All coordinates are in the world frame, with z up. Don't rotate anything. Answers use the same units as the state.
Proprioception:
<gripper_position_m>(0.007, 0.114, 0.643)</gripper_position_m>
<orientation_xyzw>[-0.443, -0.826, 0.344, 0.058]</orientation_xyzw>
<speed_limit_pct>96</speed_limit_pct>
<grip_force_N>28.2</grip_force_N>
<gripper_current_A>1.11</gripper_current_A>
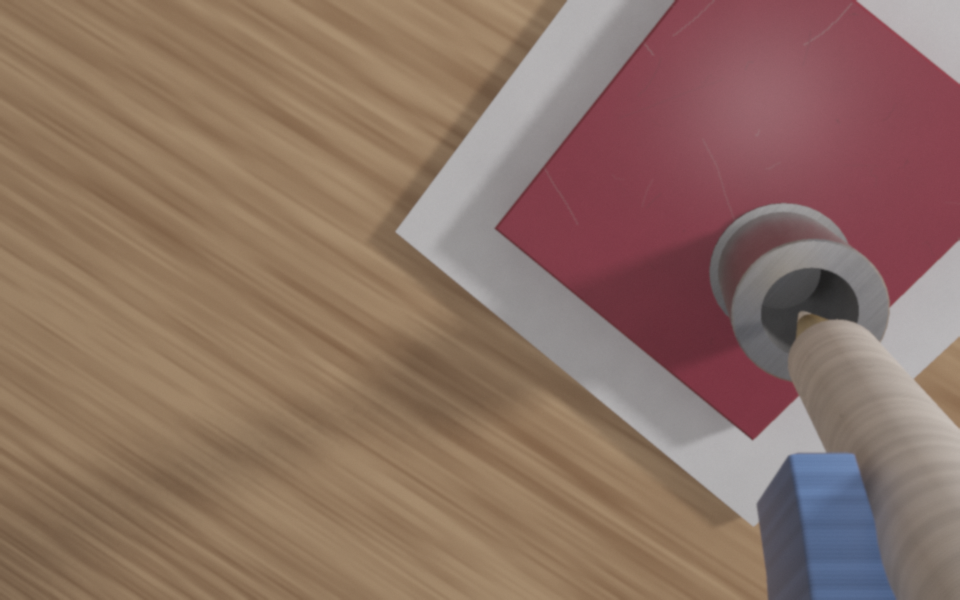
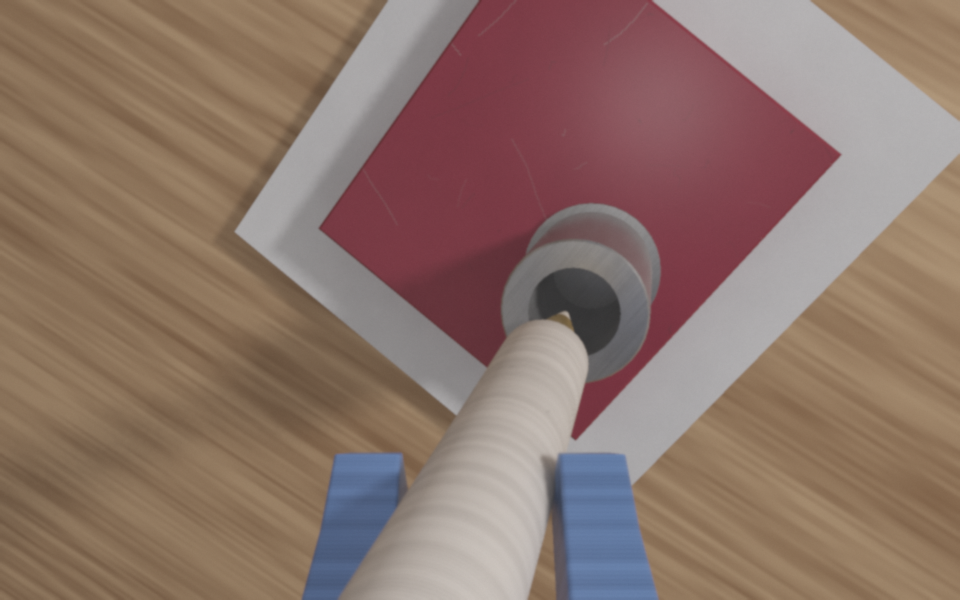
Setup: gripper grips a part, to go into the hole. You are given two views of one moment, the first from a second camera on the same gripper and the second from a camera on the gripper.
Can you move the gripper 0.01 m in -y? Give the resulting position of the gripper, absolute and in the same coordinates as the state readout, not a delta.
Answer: (0.007, 0.104, 0.643)
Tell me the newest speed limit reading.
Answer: 96%
